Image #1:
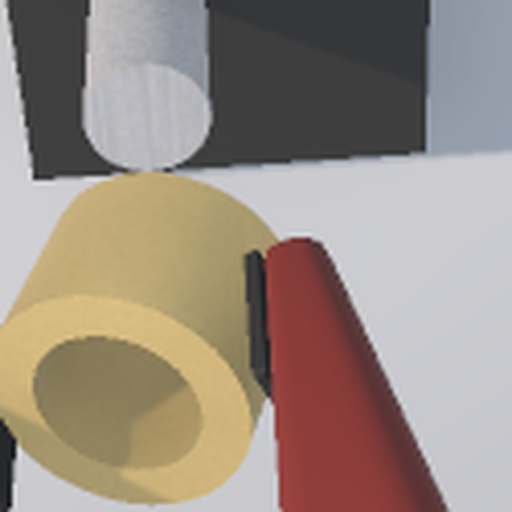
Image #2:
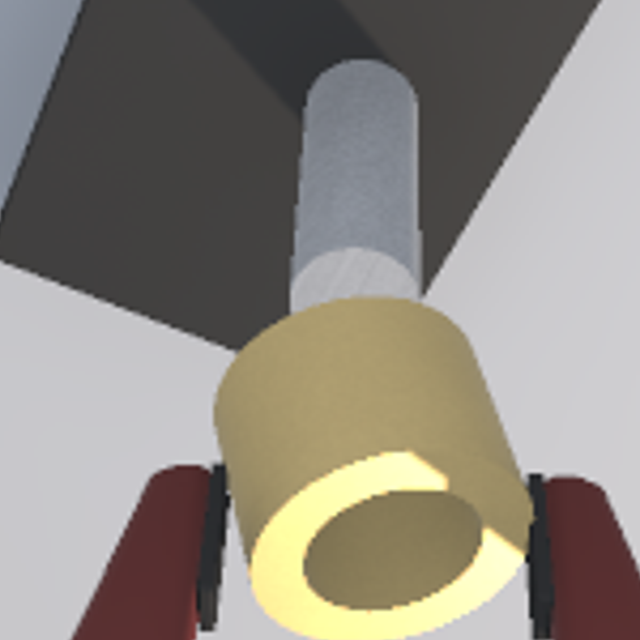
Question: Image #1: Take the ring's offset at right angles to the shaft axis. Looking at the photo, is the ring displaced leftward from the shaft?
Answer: No
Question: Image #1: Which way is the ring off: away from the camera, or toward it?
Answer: away
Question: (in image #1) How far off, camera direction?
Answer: 4.4 mm too far from the camera.
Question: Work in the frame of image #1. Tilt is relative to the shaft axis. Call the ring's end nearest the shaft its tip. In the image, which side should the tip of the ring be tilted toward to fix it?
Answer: Left
